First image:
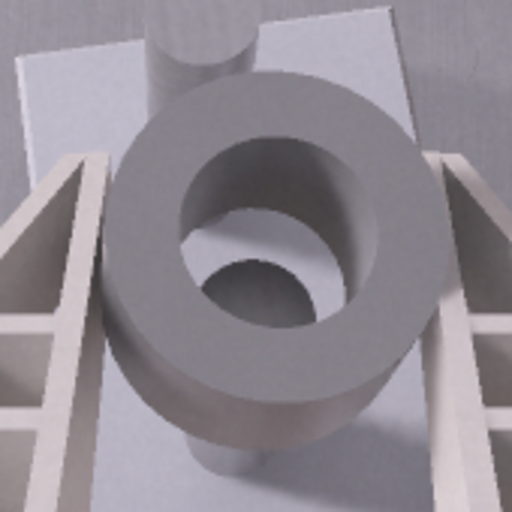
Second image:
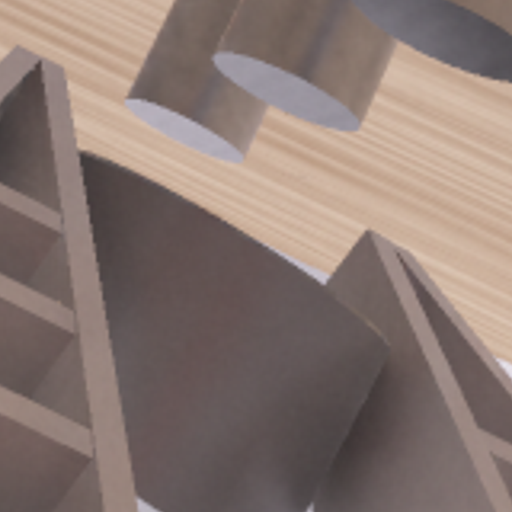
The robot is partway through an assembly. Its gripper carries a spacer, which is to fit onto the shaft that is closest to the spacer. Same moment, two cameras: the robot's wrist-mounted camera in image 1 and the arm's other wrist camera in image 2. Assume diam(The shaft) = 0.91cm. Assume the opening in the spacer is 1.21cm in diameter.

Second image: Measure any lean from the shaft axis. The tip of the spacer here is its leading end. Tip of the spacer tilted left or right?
Right
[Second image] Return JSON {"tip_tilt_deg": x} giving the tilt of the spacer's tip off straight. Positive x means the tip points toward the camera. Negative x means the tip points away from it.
{"tip_tilt_deg": 2}
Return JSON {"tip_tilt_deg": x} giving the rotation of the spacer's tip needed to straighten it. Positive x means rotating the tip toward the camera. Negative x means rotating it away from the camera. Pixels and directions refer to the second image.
{"tip_tilt_deg": -2}
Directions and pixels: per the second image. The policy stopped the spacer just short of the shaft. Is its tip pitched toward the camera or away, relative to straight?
Its tip is pitched toward the camera.
